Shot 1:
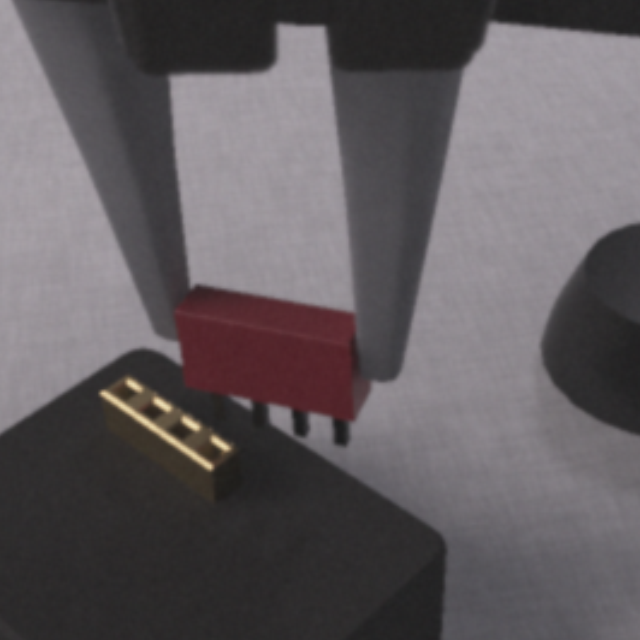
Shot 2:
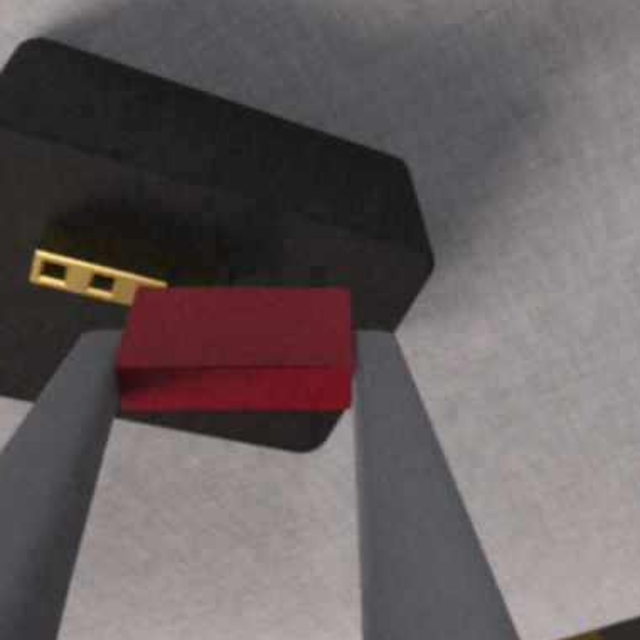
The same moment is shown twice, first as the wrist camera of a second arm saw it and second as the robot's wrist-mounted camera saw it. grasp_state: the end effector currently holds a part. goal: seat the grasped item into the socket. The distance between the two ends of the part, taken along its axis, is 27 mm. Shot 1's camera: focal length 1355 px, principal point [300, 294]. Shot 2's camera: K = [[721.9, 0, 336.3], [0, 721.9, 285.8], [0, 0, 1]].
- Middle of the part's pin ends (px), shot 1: [281, 428]
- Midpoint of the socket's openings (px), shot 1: [168, 418]
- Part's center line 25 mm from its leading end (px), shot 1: [270, 321]
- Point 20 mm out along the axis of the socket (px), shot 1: [158, 338]
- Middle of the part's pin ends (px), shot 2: [249, 271]
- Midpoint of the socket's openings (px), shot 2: [126, 290]
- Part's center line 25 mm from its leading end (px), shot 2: [236, 379]
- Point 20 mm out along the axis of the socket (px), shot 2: [106, 376]
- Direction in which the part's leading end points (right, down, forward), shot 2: [-0.02, -0.63, 0.77]
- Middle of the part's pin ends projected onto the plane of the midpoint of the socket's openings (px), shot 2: [249, 268]
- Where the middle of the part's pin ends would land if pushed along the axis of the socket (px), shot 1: [282, 432]

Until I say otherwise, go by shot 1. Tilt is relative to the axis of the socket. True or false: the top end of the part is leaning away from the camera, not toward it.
True

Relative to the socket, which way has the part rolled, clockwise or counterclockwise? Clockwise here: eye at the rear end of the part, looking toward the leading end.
Counterclockwise

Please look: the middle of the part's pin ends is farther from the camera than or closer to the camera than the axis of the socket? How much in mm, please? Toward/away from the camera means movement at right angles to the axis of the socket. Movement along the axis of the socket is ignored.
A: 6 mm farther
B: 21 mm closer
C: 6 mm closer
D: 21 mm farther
C

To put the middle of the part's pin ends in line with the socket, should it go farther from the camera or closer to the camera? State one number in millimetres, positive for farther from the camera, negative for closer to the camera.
6

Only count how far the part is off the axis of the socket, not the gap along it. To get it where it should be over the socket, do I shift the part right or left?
left

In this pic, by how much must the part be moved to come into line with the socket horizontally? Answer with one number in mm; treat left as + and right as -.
+21 mm

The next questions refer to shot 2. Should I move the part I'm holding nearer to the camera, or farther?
I should move it farther.

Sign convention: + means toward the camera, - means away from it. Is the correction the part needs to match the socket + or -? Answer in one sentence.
The correction is -.
